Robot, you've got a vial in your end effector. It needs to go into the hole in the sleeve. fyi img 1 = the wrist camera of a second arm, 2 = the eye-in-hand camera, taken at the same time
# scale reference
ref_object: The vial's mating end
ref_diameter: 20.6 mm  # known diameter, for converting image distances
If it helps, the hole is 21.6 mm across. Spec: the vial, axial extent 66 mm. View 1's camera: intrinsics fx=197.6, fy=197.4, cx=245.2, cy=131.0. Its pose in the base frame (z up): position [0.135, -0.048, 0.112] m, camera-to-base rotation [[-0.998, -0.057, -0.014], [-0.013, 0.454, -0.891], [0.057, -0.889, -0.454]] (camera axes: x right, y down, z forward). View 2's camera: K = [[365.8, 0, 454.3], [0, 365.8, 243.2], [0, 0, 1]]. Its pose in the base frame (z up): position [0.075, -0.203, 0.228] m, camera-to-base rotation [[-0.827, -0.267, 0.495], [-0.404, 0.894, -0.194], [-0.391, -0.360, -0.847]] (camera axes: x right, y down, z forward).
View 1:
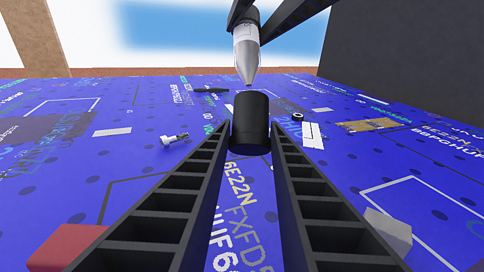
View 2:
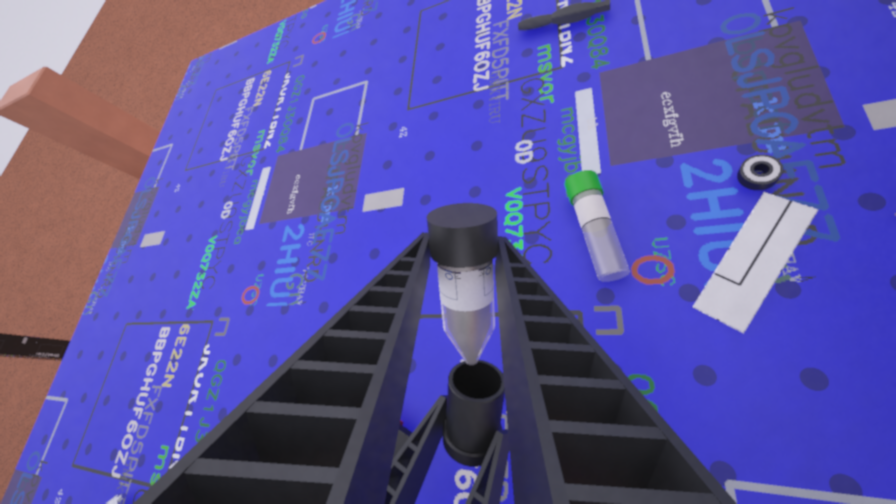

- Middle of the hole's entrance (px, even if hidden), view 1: (251, 99)
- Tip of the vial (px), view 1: (248, 85)
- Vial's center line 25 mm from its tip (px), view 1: (247, 57)
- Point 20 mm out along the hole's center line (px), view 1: (252, 76)
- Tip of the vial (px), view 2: (471, 360)
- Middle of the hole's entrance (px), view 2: (476, 379)
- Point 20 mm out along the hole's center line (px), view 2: (480, 342)
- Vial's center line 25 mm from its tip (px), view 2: (468, 311)
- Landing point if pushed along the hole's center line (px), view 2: (470, 378)
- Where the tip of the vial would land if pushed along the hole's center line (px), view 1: (248, 98)

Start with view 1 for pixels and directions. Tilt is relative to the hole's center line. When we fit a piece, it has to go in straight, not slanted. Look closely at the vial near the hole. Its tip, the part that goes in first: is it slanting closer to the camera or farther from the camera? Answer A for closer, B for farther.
B

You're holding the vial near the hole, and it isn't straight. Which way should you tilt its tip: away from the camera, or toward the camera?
toward

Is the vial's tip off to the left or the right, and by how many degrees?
The right, 5°

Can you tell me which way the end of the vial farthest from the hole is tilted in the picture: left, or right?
Left

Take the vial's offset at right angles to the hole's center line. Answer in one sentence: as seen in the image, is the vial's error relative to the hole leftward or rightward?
Its error is leftward.

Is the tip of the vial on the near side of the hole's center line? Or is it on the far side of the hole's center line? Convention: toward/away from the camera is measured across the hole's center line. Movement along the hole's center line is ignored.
Near side
